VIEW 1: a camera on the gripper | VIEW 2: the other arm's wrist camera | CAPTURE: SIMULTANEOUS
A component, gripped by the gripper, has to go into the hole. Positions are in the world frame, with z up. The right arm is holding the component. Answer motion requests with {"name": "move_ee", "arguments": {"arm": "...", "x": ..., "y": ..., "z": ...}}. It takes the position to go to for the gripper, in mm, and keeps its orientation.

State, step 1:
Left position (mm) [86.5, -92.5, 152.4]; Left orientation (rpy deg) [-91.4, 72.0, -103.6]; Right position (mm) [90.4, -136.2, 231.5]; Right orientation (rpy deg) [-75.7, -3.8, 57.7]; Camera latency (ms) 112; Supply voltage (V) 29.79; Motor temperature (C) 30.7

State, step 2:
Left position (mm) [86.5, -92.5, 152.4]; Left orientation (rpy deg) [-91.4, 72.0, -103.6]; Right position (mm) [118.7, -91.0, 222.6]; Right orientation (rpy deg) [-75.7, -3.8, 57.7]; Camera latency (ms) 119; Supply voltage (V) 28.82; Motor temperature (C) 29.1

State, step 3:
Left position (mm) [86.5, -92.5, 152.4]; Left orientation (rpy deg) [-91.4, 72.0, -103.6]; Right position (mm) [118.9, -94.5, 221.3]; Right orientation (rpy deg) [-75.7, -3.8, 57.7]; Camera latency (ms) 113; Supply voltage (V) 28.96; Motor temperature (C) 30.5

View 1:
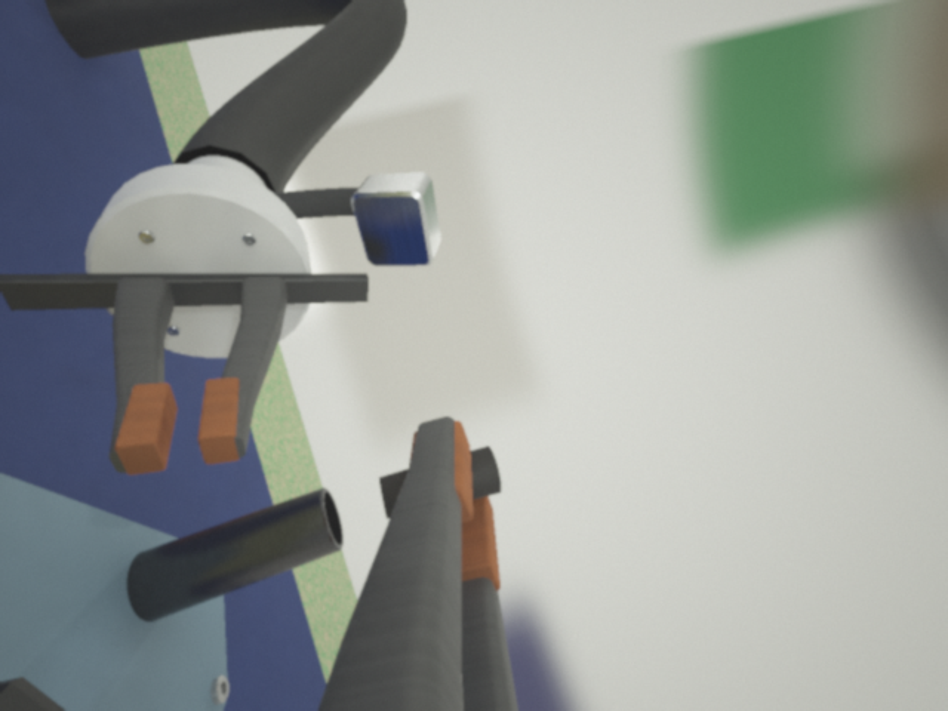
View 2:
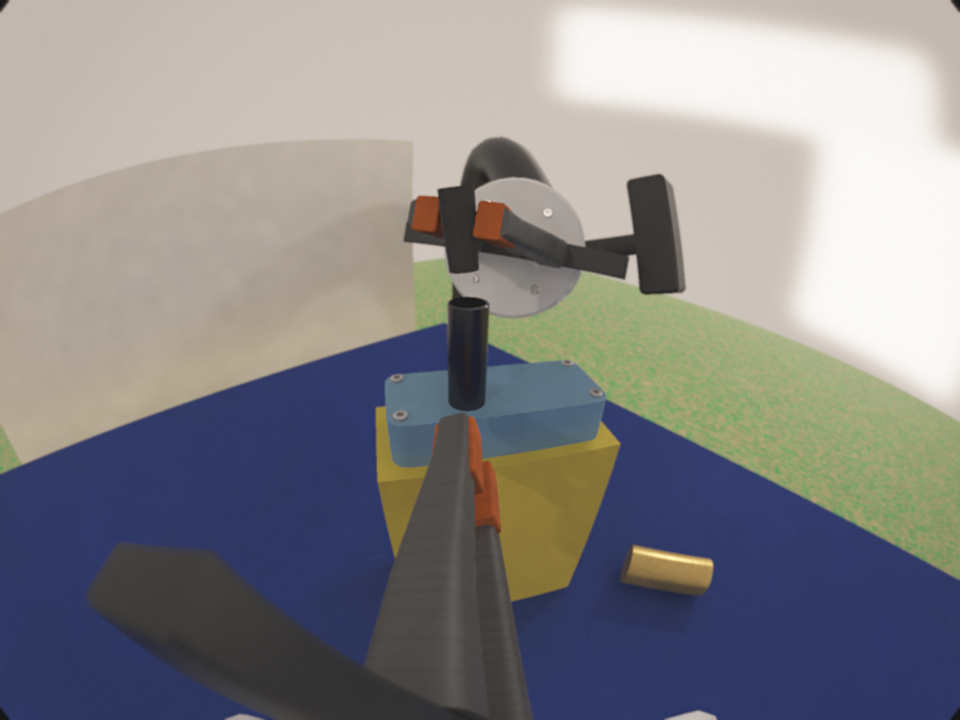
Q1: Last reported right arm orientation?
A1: [-75.7, -3.8, 57.7]
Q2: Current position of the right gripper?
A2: [118.9, -94.5, 221.3]
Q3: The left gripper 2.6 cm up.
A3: {"name": "move_ee", "arguments": {"arm": "left", "x": 86.5, "y": -92.5, "z": 178.4}}
